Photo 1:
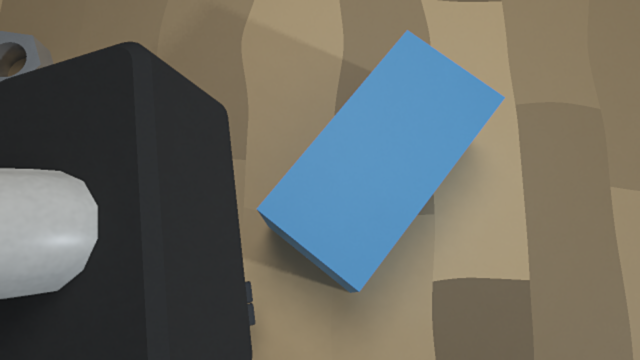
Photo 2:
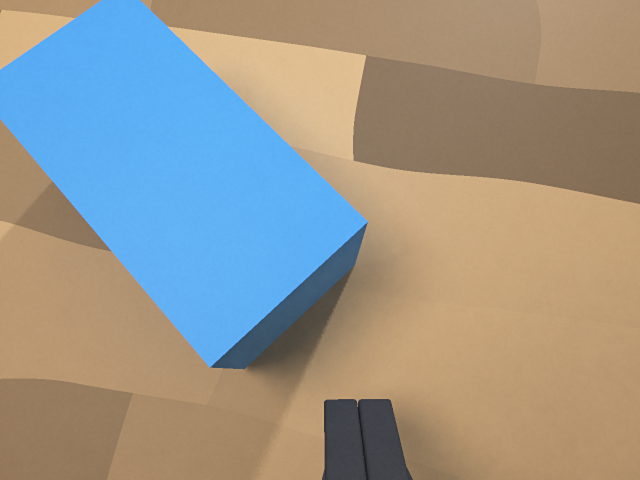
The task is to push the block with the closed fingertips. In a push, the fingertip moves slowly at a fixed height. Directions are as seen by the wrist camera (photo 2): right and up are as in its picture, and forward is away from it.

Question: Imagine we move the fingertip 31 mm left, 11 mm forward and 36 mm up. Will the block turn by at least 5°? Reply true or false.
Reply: false

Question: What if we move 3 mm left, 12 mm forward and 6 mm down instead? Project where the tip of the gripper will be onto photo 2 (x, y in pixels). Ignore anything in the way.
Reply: (343, 416)
